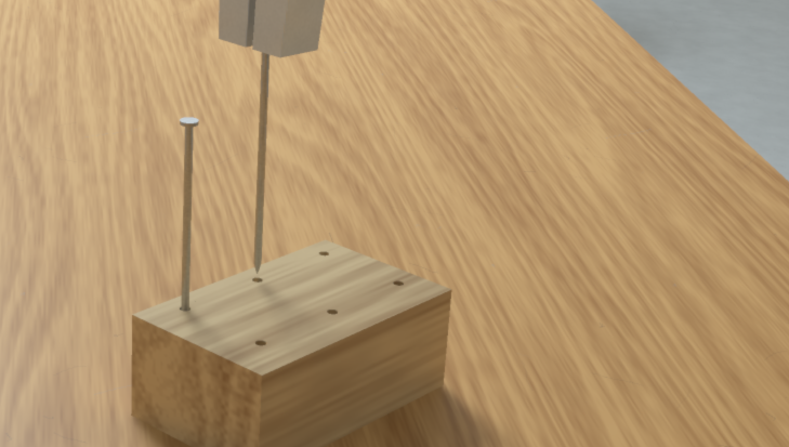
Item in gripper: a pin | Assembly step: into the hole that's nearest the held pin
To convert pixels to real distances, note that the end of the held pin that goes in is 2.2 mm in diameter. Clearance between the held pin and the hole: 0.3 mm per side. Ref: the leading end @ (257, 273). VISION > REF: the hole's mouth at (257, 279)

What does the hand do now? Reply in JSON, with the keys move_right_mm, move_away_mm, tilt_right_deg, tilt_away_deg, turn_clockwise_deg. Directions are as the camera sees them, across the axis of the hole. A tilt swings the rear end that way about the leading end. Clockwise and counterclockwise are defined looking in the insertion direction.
{"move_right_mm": 0.2, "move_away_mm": 0.0, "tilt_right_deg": 0, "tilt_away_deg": 0, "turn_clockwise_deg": 0}
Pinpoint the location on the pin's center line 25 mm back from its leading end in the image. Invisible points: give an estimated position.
(260, 189)
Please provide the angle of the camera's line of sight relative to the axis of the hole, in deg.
66
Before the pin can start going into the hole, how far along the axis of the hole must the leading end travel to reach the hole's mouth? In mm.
1.9 mm
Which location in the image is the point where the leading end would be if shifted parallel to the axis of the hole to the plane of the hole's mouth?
(256, 279)
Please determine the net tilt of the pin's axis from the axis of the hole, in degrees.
0
